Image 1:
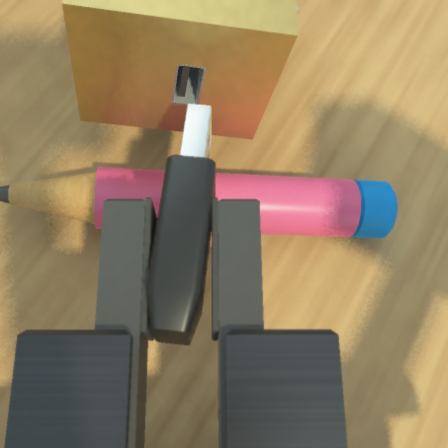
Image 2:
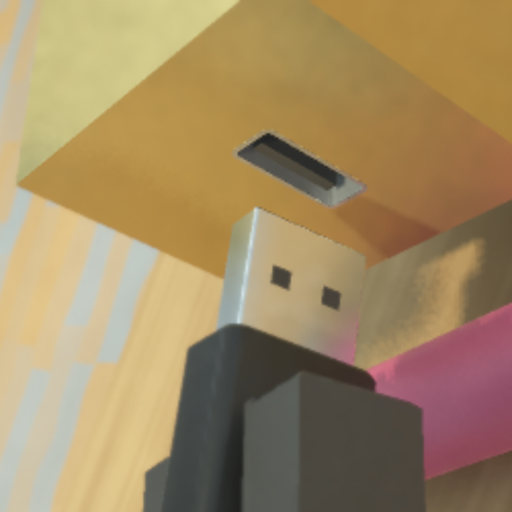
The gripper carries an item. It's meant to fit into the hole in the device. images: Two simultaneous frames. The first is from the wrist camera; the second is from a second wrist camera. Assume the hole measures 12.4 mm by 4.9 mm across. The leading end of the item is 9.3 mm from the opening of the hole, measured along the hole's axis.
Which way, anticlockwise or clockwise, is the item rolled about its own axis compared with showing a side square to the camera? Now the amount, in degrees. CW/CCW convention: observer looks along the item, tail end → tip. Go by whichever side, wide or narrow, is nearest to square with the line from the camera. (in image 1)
5° anticlockwise

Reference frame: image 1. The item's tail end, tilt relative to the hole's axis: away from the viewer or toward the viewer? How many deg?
2° toward

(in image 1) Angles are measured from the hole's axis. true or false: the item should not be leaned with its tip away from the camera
true

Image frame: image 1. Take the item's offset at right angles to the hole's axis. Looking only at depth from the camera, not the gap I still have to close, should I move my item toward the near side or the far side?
Toward the far side.

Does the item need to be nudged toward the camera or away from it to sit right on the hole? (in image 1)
Away from it

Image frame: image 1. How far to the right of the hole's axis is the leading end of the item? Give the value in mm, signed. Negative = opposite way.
+2.7

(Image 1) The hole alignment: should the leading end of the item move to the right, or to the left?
Left

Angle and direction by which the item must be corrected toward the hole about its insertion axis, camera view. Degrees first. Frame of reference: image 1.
8° clockwise

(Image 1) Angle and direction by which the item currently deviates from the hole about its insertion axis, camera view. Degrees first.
8° counterclockwise

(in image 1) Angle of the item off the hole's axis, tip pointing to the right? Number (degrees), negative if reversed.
+4

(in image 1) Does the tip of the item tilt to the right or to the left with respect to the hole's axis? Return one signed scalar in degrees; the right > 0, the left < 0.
+4
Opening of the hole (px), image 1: [188, 86]
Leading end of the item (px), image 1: [200, 122]
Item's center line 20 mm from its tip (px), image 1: [187, 215]
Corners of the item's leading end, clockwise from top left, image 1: [187, 102], [211, 104], [211, 141], [189, 139]
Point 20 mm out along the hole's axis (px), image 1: [182, 175]
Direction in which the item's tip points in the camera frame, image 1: [0.10, -0.92, 0.39]
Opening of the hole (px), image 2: [301, 171]
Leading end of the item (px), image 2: [300, 239]
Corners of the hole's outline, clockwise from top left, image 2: [234, 153], [268, 131], [365, 187], [331, 206]
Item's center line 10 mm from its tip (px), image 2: [286, 339]
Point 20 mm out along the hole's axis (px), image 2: [290, 361]
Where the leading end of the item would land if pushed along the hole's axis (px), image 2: [305, 151]
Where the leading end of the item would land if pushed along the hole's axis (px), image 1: [202, 82]
